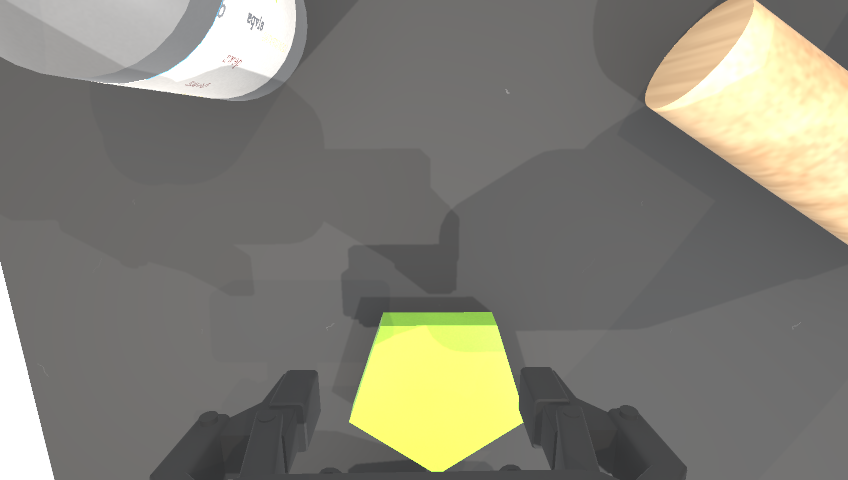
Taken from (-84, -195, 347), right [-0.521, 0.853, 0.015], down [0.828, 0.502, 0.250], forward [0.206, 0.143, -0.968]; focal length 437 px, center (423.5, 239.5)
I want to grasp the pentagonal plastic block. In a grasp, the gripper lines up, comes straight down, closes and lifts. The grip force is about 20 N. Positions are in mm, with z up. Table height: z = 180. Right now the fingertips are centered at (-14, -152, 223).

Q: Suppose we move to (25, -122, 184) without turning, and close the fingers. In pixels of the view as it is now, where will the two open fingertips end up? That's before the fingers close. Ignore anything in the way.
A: (358, 437) and (504, 435)

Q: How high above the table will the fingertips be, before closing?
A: 4 mm

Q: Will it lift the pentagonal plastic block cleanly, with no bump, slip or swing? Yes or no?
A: No

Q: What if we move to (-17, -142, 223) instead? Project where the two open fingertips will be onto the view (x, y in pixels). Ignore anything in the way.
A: (351, 398) and (549, 396)

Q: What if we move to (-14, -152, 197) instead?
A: (334, 351) and (503, 349)

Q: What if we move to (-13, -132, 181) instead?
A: (383, 357) and (535, 355)

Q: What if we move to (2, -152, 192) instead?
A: (316, 377) and (478, 375)
